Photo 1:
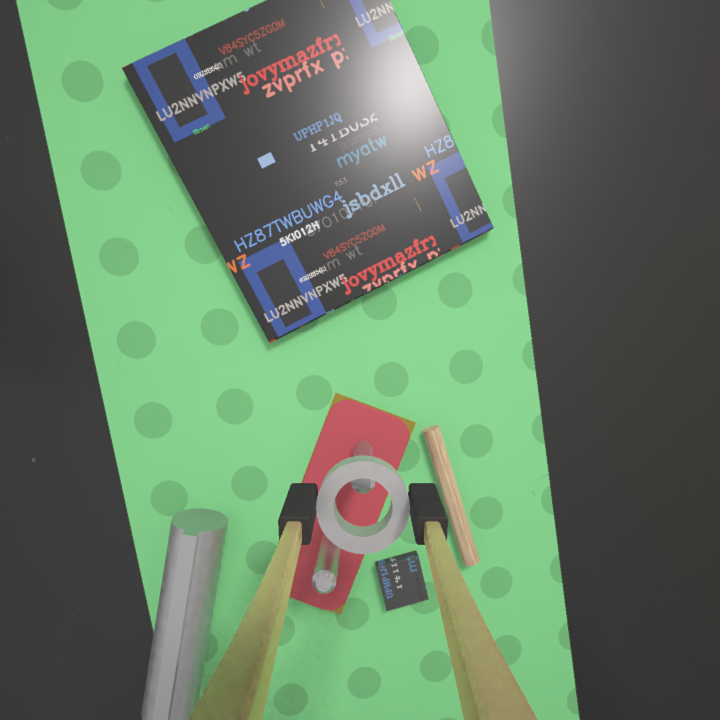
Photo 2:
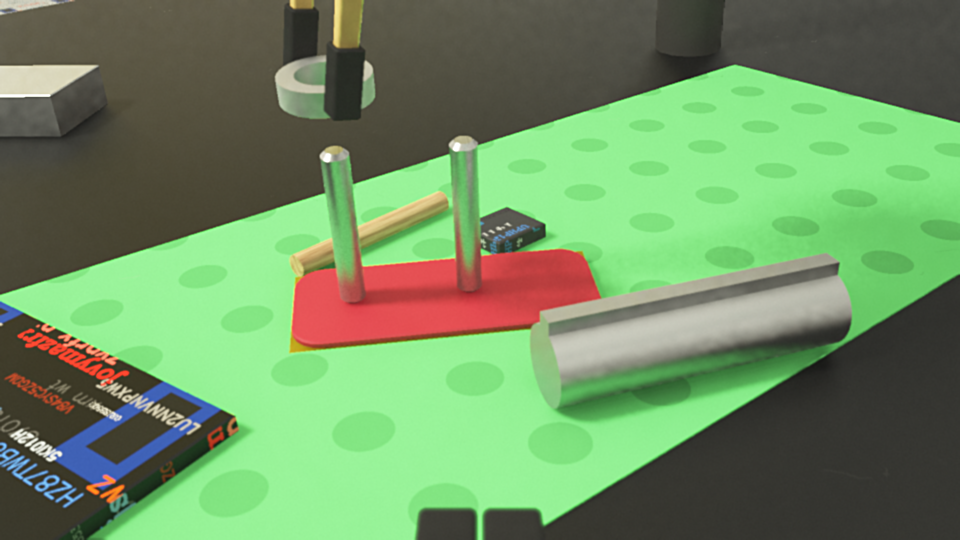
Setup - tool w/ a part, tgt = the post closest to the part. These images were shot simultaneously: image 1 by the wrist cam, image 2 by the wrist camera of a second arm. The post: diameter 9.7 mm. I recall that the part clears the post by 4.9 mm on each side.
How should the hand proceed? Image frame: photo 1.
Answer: It's lined up and straight, so slide it straight on.
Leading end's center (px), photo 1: (363, 499)
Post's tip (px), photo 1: (363, 482)
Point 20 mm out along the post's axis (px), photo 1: (363, 499)
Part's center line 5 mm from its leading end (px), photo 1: (363, 504)
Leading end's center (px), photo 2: (327, 98)
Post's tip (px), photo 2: (333, 150)
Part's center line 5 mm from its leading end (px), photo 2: (325, 83)
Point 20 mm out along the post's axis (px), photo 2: (326, 94)
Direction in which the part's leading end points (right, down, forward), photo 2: [0.03, 0.82, 0.57]
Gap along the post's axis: 18.7 mm
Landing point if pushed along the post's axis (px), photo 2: (334, 150)
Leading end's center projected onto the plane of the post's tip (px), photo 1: (363, 483)
